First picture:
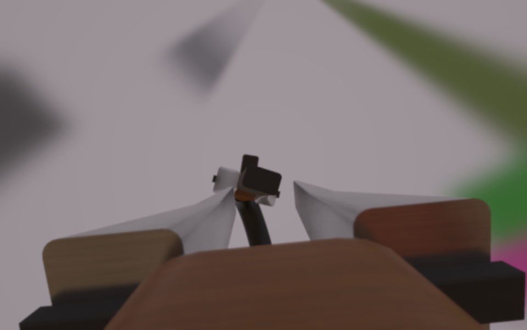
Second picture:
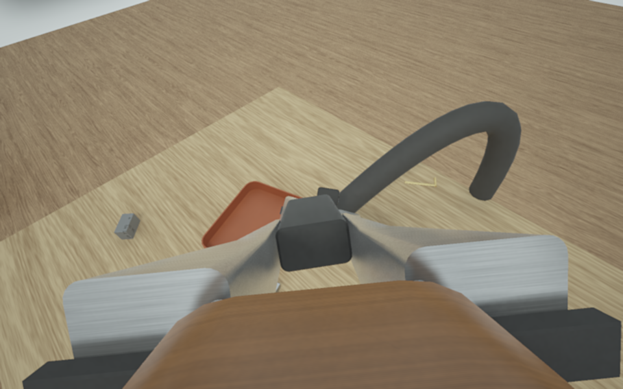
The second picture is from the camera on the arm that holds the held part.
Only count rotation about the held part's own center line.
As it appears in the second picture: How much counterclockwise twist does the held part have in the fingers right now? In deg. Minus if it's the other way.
+3
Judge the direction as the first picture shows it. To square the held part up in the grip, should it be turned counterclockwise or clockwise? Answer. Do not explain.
Counterclockwise
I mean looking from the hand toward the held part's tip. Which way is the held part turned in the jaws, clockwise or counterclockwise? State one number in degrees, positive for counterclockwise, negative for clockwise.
+3
